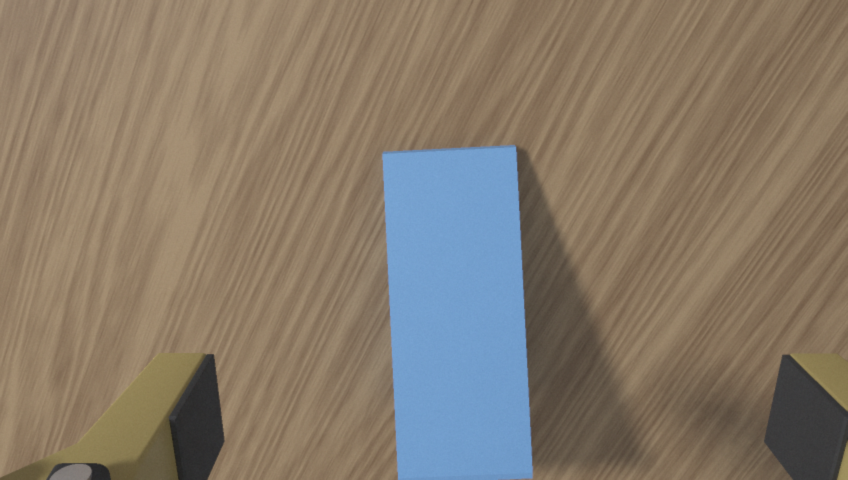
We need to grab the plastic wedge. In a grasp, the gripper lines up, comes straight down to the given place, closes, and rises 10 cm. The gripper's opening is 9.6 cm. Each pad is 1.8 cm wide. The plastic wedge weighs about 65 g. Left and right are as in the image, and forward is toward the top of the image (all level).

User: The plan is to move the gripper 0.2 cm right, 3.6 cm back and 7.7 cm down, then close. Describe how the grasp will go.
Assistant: It's held firmly, and lifts cleanly.
